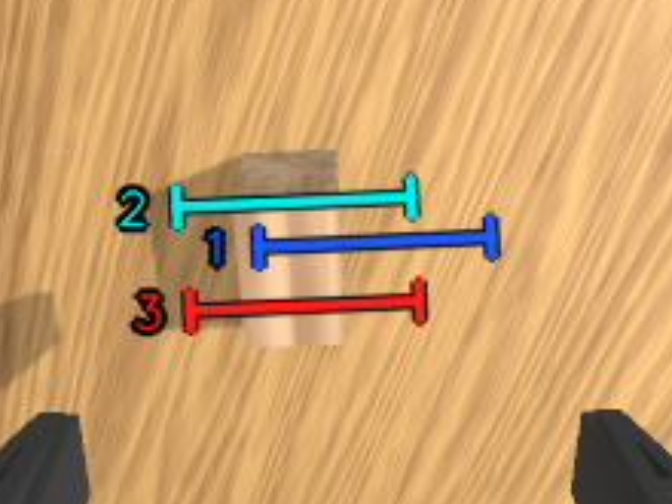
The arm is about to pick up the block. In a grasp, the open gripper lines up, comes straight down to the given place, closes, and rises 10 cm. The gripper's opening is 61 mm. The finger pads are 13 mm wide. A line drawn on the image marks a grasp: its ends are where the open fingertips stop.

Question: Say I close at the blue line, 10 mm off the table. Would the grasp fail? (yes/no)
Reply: yes
